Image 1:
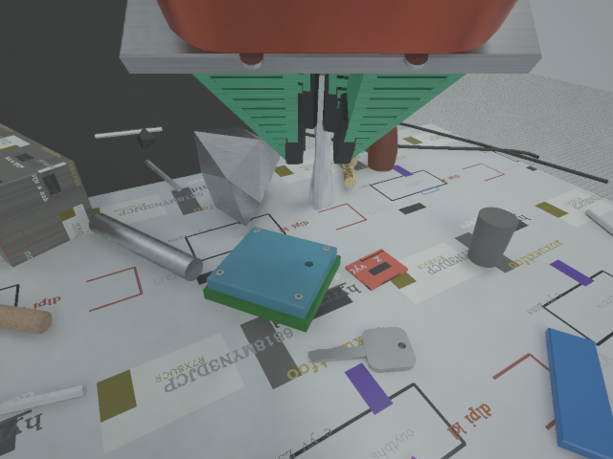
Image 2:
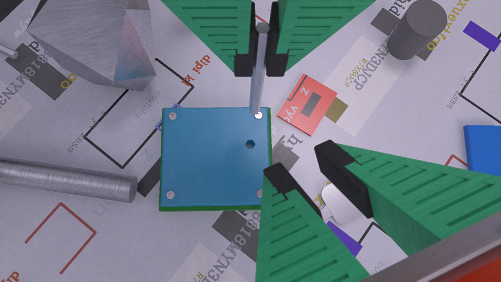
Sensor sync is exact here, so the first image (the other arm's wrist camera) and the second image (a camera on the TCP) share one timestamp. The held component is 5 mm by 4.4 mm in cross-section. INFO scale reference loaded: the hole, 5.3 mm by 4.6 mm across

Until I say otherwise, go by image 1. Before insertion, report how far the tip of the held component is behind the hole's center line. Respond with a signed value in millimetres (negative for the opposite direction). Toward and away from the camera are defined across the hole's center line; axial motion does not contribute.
+7.4
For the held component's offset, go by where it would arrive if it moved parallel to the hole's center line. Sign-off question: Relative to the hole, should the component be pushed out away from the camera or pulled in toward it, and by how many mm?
In toward the camera, 7.4 mm
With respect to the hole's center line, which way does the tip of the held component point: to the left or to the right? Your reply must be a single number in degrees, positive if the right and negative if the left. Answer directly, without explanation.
-1
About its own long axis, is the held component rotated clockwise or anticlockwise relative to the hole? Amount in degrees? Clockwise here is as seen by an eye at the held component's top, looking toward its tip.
0°
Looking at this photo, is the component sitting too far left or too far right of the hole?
It's sitting too far right.
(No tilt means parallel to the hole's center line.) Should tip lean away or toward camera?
away
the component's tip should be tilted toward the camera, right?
no
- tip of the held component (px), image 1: [317, 208]
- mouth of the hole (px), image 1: [308, 263]
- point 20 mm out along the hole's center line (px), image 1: [309, 236]
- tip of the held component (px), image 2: [254, 110]
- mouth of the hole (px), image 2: [250, 144]
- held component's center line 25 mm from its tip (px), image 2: [256, 88]
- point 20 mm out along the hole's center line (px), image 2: [251, 134]
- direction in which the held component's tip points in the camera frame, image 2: [-0.03, 0.27, 0.96]
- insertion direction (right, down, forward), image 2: [-0.03, 0.23, 0.97]
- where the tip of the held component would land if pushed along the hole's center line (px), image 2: [251, 129]
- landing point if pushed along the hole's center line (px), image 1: [315, 255]
